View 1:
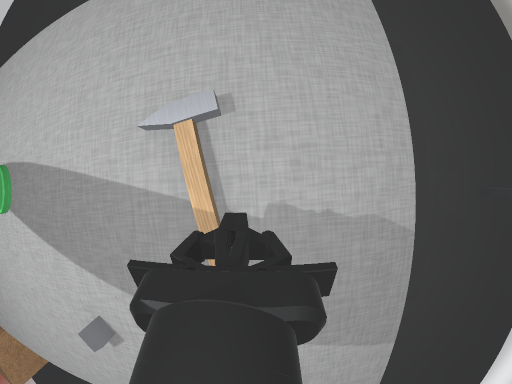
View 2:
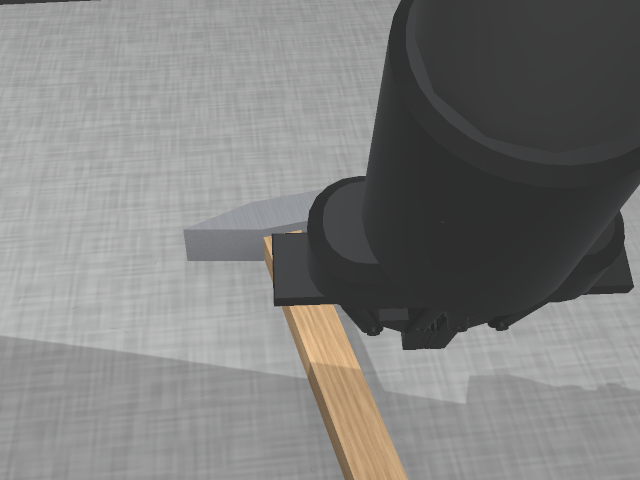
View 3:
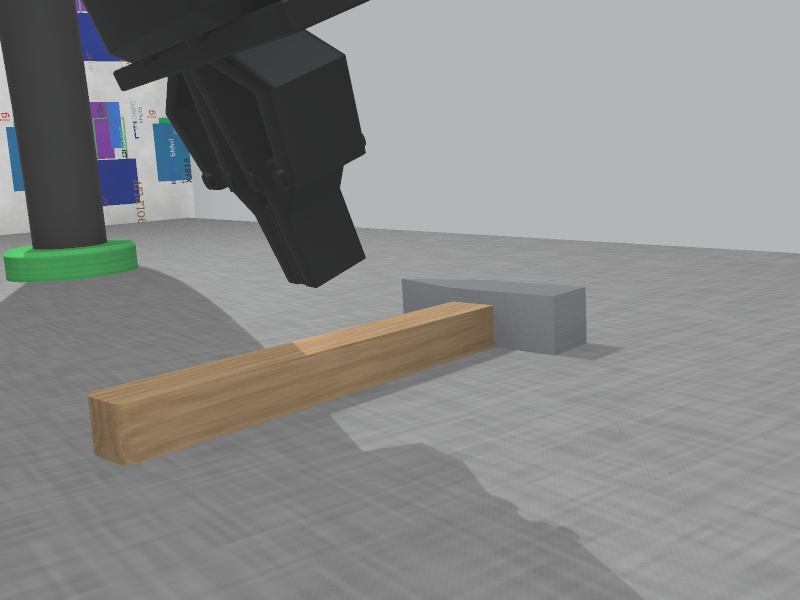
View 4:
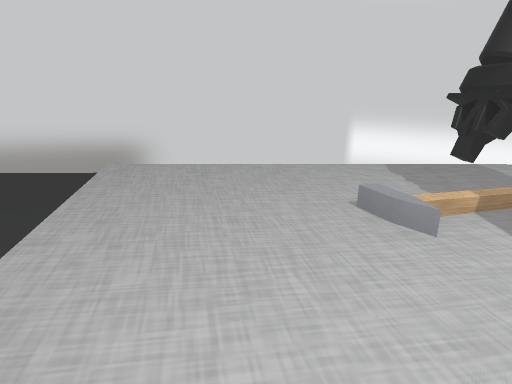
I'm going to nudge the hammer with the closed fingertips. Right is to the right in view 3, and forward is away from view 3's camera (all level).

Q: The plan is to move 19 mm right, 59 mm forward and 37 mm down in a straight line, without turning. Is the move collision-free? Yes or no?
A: No
